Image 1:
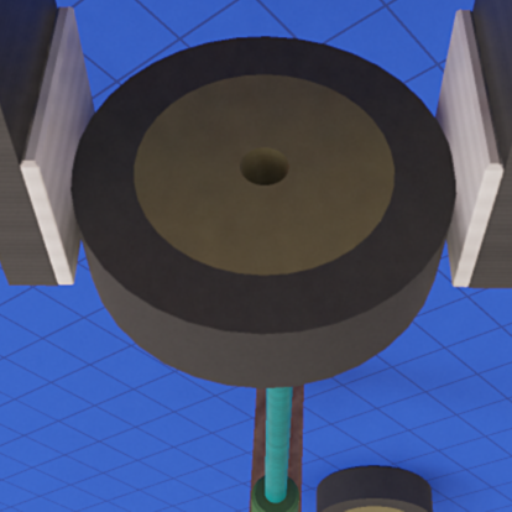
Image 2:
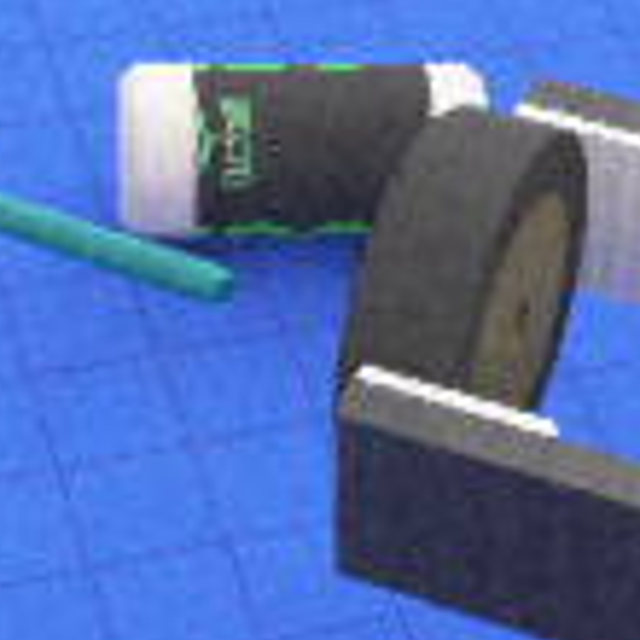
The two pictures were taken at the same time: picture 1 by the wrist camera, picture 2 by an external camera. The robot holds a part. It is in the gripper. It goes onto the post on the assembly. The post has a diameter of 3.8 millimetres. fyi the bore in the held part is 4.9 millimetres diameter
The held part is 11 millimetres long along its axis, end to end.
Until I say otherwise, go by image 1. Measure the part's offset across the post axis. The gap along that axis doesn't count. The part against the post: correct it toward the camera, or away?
away
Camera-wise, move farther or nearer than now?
Farther
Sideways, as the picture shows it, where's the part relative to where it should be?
Too far left
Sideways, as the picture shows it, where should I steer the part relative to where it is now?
Further right
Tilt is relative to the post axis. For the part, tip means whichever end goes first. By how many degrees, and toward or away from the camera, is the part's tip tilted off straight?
3 degrees, away from the camera.
